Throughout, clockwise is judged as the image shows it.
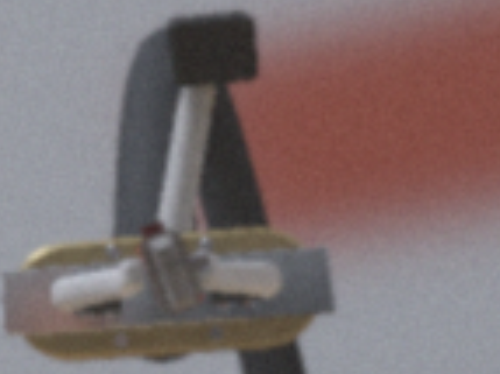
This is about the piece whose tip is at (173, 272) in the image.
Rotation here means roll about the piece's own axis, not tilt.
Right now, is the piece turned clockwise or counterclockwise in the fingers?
counterclockwise
